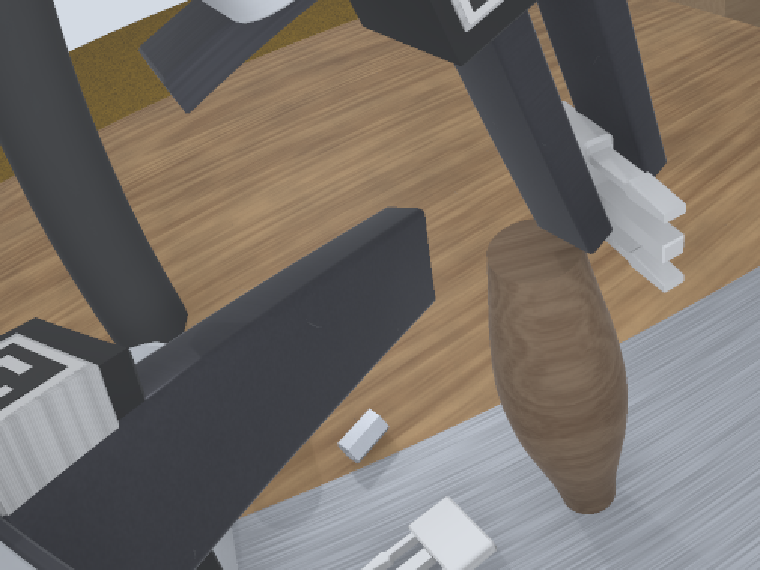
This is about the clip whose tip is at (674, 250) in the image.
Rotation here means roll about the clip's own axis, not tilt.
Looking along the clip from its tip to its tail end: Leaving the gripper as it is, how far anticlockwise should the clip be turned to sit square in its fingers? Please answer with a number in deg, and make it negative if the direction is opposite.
18
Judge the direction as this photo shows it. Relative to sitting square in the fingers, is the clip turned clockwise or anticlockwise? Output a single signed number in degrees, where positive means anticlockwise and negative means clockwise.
-18
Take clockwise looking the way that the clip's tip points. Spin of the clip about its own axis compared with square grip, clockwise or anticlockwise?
anticlockwise
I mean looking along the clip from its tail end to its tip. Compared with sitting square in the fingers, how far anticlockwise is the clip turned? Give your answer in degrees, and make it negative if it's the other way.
18
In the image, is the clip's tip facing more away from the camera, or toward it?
toward
